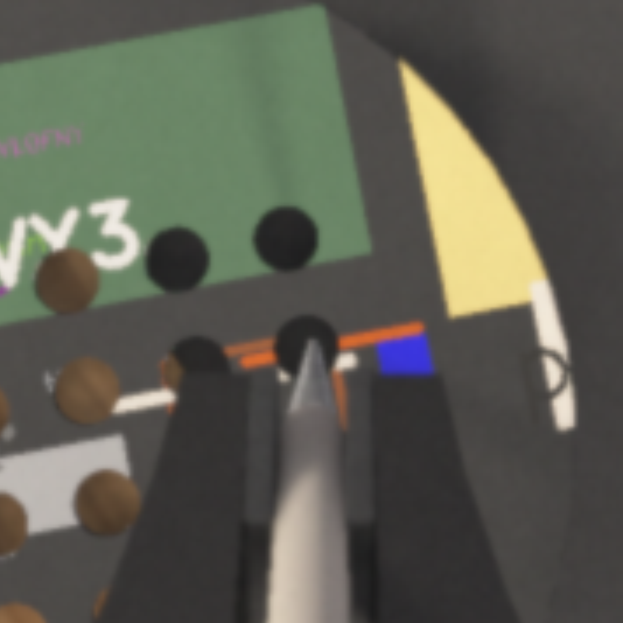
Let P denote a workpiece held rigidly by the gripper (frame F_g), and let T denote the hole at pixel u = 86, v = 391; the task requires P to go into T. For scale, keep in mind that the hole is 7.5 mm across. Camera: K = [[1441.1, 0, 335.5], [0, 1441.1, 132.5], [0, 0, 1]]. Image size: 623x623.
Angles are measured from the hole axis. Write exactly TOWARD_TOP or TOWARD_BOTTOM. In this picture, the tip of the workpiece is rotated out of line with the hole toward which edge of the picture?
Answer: TOWARD_TOP

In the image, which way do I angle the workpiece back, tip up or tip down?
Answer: Tip down

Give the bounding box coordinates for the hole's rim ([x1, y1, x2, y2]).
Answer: [52, 357, 120, 425]

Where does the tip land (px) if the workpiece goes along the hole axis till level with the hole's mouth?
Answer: x=313, y=340

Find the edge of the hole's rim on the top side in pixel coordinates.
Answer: x=86, y=357

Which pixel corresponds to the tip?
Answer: x=313, y=343

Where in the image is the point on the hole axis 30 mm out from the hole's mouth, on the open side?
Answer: x=33, y=427

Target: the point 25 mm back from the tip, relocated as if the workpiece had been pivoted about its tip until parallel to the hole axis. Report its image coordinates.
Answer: x=313, y=363

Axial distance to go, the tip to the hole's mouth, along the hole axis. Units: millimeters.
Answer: Can't tell exactly when looking along the axis: roughly 0 to 15 mm. A side view would settle it.

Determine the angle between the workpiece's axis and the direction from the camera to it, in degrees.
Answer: 21

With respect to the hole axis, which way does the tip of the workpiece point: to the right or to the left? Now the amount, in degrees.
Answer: 0 deg

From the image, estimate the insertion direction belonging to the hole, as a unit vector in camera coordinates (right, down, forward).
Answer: [-0.01, 0.07, 1.00]

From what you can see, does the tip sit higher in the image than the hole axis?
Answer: Yes

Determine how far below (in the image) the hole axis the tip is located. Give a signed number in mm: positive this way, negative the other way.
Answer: -6
